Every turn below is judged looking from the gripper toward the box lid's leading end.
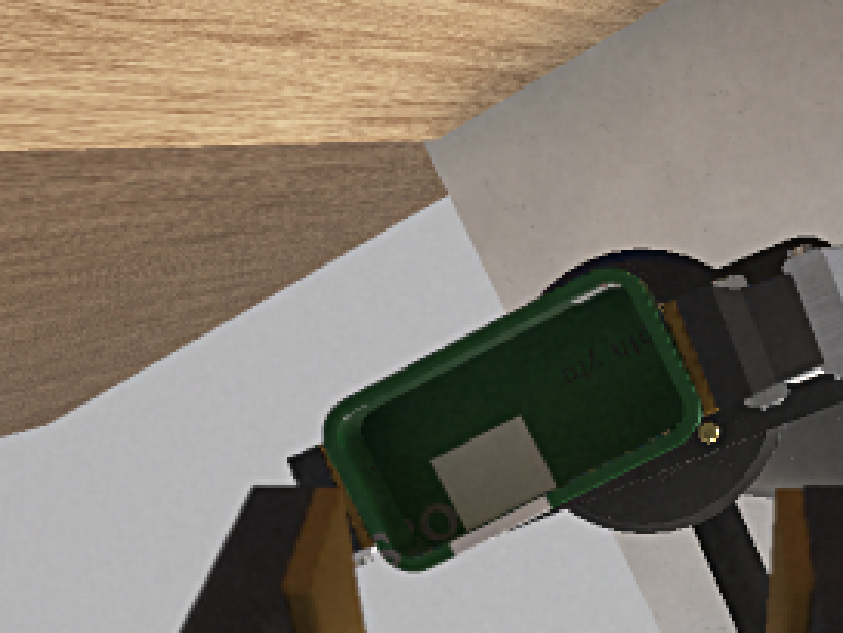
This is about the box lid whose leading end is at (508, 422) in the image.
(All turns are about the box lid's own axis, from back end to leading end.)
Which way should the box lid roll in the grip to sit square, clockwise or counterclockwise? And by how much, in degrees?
5 degrees counterclockwise
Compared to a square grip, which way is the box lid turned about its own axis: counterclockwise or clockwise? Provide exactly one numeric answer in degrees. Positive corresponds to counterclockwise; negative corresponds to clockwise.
-5
